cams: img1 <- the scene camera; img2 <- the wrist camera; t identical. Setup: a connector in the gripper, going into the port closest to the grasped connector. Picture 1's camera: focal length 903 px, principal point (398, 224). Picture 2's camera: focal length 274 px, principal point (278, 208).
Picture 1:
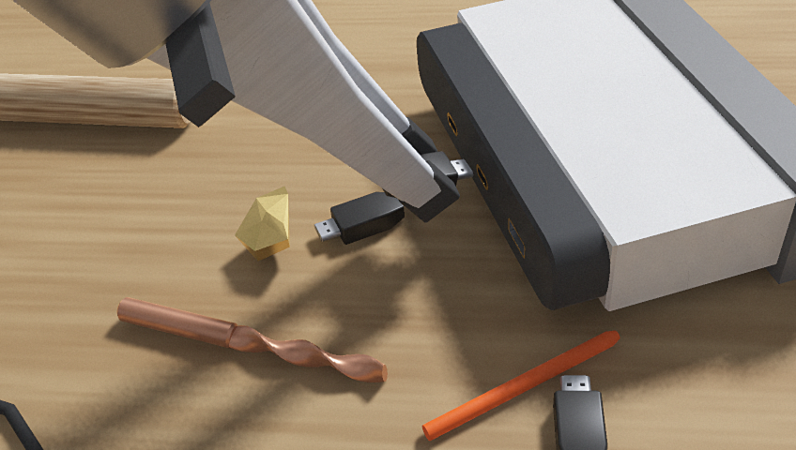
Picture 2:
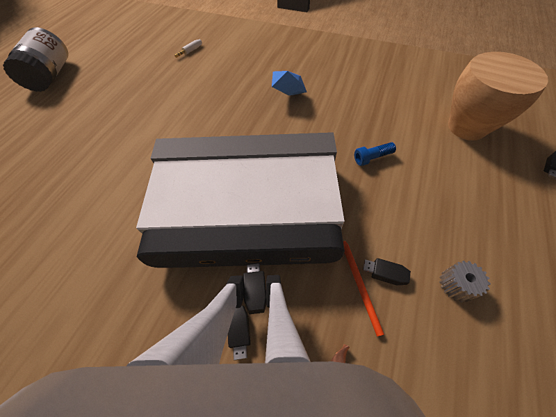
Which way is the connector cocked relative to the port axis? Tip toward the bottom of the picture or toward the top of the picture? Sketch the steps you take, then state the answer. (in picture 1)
Tip at (468, 168)
10 mm back along its center line: (440, 172)
If it were straight, that would be at (439, 175)
The difference has a component of 2.5 px toward the top of the picture
At about 3.12 px/mm, that's 2.5 / 3.12 = 0.8 mm
Its tail end leans asin(0.8 / 10) = 5° that way, so its tip points toward the bottom of the picture
Answer: down
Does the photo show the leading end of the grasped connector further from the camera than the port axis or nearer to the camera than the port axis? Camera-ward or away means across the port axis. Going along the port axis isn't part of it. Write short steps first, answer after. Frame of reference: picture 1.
Picture 1: tip at (468, 168), port at (482, 177)
Picture 2: tip at (253, 265), port at (253, 260)
Let g be the gap along the axis, d the offset away from picture 1's camera, and s the offset downward in picture 1
s ≈ -3.9 mm
In picture 1 it looks 3.6 mm out along the axis: 0.97 g + 0.25 d = 3.6
In picture 2 it looks -0.2 mm across the axis (right is positive): -0.66 d + 0.75 s = -0.2
Solving: g = 4.8 mm, d = -4.1 mm
Answer: nearer
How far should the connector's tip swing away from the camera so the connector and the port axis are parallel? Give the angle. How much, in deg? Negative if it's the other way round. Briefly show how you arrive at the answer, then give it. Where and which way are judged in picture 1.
If it were straight, the connector would be seen about 76° from end-on
It's seen about 64° from end-on
Its tail end leans 76 - 64 = 12° nearer to the camera, so its tip points further from the camera
Answer: -12
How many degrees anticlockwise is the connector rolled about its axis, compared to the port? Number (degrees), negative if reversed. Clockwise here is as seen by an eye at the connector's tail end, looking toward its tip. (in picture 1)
-2
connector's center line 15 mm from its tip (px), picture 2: (254, 286)
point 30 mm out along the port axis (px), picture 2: (252, 308)
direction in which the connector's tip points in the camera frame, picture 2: [-0.12, -0.72, 0.68]
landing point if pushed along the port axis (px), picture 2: (253, 257)
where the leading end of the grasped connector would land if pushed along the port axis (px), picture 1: (482, 164)
